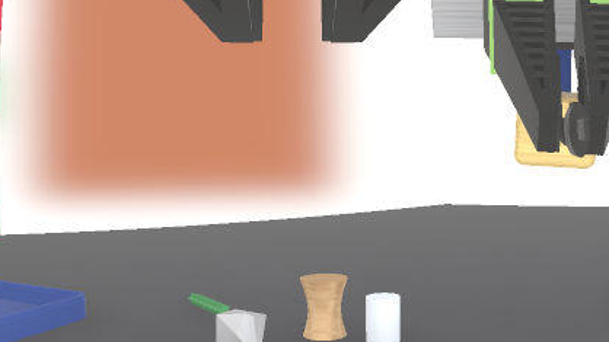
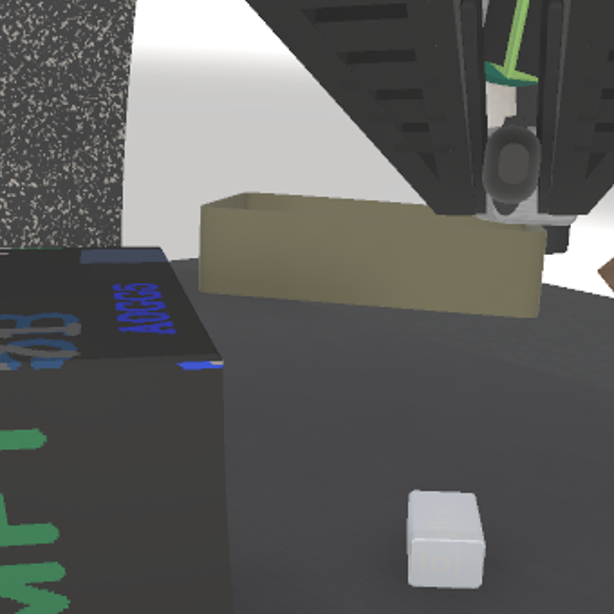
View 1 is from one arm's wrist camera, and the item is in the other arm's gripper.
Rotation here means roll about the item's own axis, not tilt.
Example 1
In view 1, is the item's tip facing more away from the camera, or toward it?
Toward
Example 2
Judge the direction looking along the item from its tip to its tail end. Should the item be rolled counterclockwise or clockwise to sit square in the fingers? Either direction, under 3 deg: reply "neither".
Clockwise
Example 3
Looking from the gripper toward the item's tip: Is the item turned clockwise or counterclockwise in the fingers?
Clockwise
